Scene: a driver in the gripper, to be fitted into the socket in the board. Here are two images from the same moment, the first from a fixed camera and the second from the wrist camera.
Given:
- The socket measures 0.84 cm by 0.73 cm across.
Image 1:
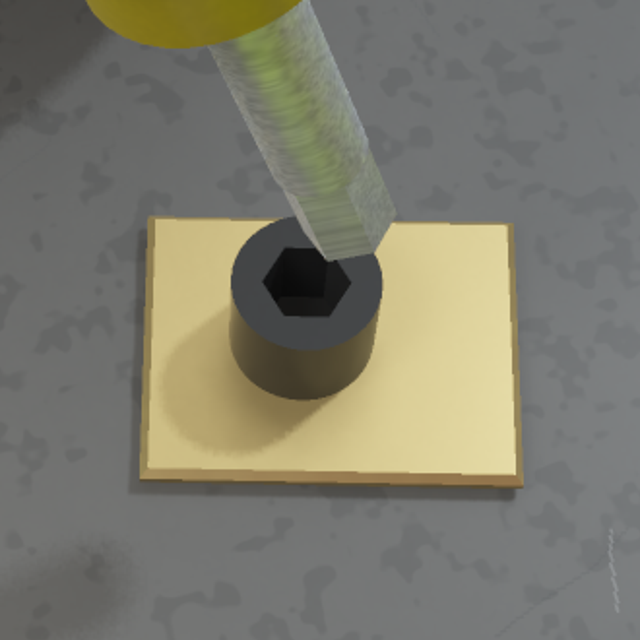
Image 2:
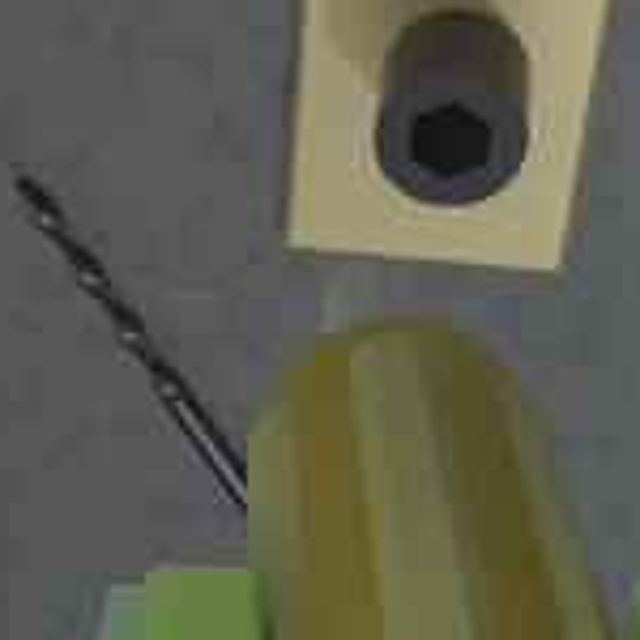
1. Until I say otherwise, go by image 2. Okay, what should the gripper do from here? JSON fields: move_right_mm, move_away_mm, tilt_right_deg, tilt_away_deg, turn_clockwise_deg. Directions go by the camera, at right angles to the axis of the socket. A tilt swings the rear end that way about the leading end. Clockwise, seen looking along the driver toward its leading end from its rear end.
{"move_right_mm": 6.1, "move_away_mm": -2.7, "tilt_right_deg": -5, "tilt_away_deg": 19, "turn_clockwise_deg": 2}
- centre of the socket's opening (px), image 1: [306, 282]
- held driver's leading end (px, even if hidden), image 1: [351, 225]
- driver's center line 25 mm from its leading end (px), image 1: [263, 34]
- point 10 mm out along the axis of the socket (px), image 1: [312, 227]
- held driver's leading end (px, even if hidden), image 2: [367, 296]
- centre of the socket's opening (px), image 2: [450, 141]
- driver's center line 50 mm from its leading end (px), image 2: [405, 524]
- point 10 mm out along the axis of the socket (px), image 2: [445, 203]
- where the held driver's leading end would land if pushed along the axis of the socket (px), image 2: [382, 161]
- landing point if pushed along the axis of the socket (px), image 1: [336, 340]
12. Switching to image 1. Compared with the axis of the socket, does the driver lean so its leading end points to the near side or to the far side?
near side
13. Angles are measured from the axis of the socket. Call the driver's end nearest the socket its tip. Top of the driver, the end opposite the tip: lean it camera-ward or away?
Camera-ward
